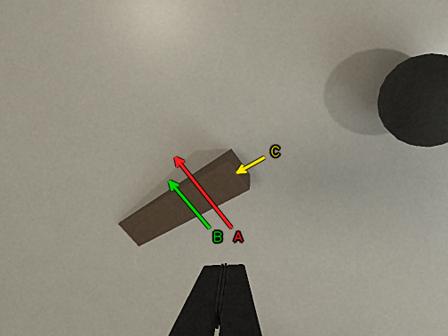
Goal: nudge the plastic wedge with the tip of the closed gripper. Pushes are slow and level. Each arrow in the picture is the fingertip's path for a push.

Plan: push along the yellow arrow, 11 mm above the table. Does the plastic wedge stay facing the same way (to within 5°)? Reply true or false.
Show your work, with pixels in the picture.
The push goes from (263, 157) to (237, 172).
In the picture, it goes mostly left.
The center of mass is at (196, 194).
The push's line passes through the center of mass.
Pushing left, through the center of mass, slides it with almost no turn.
Answer: true
